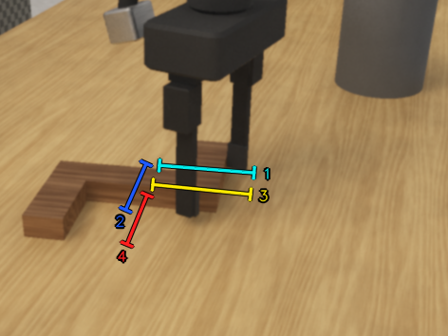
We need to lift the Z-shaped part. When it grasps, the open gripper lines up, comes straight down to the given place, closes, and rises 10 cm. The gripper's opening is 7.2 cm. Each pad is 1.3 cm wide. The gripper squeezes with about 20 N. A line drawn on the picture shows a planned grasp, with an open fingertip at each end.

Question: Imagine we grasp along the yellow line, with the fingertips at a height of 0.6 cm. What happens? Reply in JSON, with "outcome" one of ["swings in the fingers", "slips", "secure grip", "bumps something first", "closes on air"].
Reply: {"outcome": "bumps something first"}
